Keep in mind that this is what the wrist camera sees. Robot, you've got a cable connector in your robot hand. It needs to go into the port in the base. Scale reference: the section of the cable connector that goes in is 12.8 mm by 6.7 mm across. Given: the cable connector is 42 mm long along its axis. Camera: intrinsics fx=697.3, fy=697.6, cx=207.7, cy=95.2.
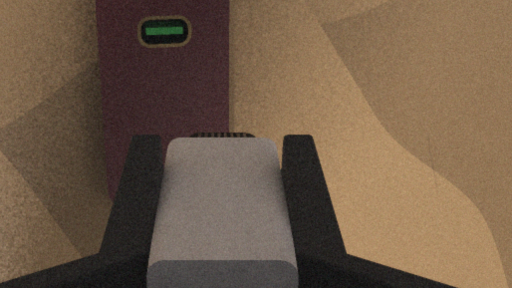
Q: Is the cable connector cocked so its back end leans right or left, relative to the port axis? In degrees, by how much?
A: 7 deg left
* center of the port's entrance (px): (164, 31)
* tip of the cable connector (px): (222, 149)
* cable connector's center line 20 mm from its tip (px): (222, 207)
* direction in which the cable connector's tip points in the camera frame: [0.02, -0.35, 0.94]
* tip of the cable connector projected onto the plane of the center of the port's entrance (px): (184, 29)
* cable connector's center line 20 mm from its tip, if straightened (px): (240, 206)
